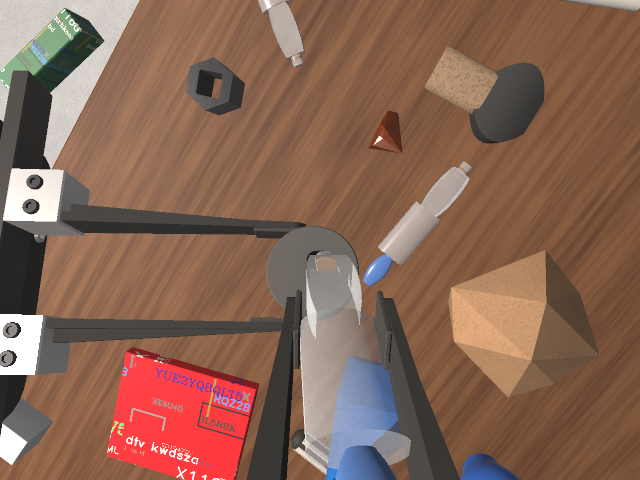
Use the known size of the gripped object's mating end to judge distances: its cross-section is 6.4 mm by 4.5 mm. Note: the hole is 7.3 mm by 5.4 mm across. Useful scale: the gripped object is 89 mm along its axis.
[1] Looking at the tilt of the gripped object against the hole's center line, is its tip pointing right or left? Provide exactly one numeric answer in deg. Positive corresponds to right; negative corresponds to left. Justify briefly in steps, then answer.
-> Tip at [325, 257]
50 mm back along its center line: [346, 375]
If it were straight, that would be at [321, 207]
The difference has a component of 23.9 px right
At about 5.1 px/mm, that's 23.9 / 5.1 = 4.7 mm
Its back end leans asin(4.7 / 50) = 5° that way, so its tip points left
Answer: -5

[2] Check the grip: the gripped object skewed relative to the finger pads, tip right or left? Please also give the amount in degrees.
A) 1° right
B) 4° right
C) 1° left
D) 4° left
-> D

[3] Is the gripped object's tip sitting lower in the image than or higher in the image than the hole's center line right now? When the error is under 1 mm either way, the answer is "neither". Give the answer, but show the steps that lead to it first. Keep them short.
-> Tip at [325, 257], hole at [319, 259]
Gap along the axis ≈ 3.0 mm
Pushed straight in, it lands at [326, 259]
Its miss has a component of 0.4 px up in the image
Scale that way ≈ 3.25 px/mm
Offset = 0.4 / 3.25 = 0.1 mm
Answer: neither

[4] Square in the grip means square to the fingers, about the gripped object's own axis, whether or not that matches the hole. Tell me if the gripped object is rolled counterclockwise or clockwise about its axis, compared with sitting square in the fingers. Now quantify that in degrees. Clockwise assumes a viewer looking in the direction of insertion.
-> Clockwise, 1°

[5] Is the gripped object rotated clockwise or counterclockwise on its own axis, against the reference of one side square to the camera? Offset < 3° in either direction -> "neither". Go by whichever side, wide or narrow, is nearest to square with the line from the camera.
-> Clockwise

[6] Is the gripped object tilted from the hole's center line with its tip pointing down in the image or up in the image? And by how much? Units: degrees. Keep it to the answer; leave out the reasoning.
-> Up, 39°

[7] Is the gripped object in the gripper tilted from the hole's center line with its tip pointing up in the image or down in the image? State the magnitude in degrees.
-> Up, 39°

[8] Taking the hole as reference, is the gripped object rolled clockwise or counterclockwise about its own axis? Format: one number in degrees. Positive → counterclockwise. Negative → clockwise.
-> 0
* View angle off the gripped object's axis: 29°
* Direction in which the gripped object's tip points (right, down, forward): [-0.06, -0.44, 0.90]
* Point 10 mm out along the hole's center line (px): [318, 253]
